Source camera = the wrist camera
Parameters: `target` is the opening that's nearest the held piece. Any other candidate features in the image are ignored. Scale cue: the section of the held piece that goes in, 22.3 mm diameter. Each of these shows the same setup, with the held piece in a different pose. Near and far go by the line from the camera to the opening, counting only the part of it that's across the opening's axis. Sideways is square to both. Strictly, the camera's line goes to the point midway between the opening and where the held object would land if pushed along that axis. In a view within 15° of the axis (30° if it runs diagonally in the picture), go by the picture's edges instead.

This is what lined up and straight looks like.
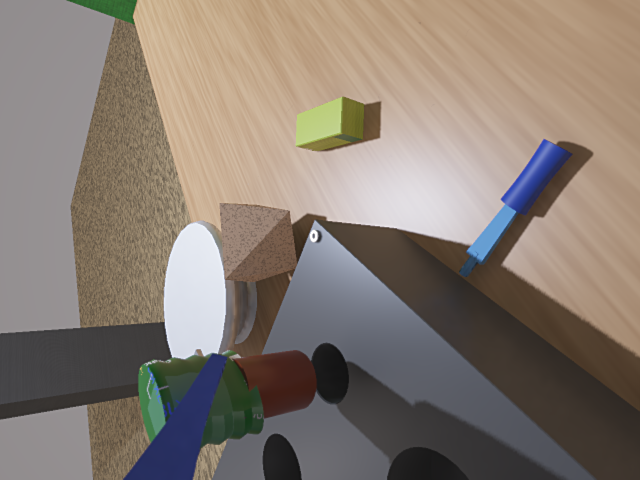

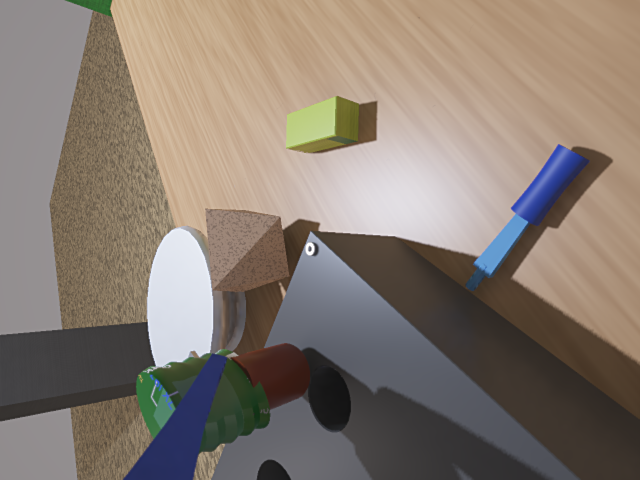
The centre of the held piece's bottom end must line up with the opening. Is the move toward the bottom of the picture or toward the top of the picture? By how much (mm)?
13 mm down
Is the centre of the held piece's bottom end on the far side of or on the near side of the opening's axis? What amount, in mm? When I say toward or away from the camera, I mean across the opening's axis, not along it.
13 mm to the far side
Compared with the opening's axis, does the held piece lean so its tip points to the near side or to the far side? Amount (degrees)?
7° to the far side
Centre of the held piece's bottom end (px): (290, 370)
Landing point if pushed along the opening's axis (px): (301, 368)
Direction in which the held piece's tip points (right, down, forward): [0.65, 0.00, 0.76]
